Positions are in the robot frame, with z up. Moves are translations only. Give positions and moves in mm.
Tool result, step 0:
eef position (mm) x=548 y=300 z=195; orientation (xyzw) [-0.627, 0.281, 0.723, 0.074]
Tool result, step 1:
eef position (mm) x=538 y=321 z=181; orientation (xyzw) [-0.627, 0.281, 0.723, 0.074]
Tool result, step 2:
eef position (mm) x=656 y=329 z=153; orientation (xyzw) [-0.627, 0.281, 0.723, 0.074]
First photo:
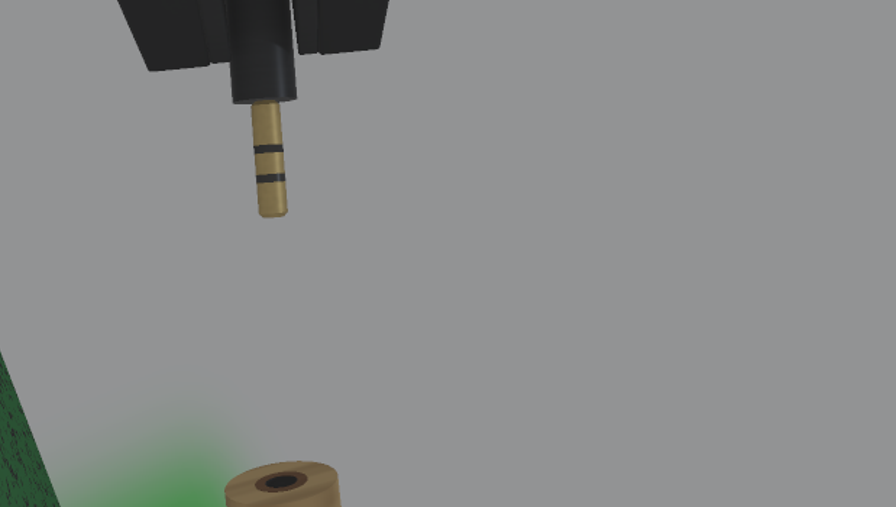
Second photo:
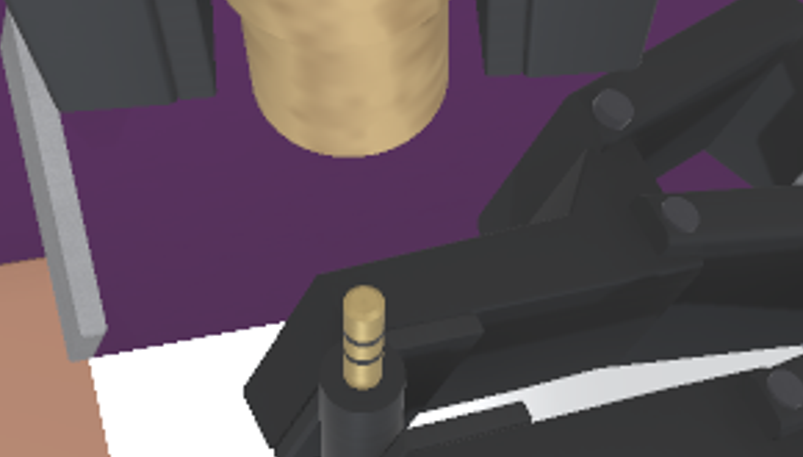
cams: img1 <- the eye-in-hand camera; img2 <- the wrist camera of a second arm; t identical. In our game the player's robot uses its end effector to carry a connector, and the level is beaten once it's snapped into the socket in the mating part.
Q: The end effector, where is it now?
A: x=656 y=329 z=153

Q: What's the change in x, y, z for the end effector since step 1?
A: x=118 y=8 z=-28
